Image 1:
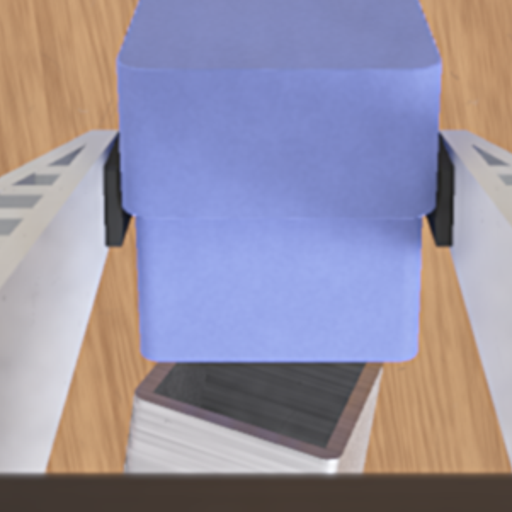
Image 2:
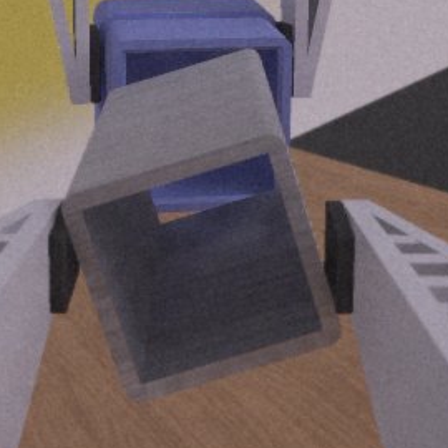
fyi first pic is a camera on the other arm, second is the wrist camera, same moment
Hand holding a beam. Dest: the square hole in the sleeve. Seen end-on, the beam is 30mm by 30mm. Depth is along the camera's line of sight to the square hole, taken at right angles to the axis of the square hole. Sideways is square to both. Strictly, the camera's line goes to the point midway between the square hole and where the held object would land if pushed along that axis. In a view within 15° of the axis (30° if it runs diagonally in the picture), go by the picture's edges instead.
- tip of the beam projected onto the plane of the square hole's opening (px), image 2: [193, 122]
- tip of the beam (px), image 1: [265, 375]
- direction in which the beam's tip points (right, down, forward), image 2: [-0.02, -0.17, 0.98]
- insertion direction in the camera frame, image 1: [0.00, -0.96, -0.30]
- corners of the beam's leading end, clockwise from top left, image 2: [103, 92], [256, 45], [302, 193], [152, 238]
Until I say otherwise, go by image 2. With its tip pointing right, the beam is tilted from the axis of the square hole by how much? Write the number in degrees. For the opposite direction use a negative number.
6
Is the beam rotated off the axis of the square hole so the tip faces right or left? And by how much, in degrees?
6° right
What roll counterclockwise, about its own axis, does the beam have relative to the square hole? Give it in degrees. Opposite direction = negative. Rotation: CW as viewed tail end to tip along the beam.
18
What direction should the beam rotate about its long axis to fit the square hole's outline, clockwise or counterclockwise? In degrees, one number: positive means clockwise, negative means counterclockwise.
18
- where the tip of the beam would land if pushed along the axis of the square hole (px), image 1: [265, 290]
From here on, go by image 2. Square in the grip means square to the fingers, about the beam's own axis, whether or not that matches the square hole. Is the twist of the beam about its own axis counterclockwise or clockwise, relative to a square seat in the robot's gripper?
counterclockwise
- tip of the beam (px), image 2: [203, 143]
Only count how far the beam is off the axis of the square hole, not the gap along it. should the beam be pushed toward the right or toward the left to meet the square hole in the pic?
toward the right
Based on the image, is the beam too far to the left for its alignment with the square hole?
Yes
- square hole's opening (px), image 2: [202, 126]
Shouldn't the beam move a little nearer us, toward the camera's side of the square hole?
No
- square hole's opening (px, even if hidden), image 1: [278, 287]
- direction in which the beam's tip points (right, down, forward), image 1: [0.15, -0.96, -0.24]
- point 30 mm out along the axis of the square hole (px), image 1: [278, 462]
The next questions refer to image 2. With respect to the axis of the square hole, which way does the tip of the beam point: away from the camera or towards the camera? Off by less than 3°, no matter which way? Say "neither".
away
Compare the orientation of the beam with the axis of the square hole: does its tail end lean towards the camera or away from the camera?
towards
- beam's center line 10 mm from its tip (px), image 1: [255, 435]
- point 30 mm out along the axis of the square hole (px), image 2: [228, 173]
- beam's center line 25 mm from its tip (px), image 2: [203, 179]
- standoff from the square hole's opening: 14 mm
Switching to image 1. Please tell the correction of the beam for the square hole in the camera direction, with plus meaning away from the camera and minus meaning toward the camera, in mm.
+1 mm
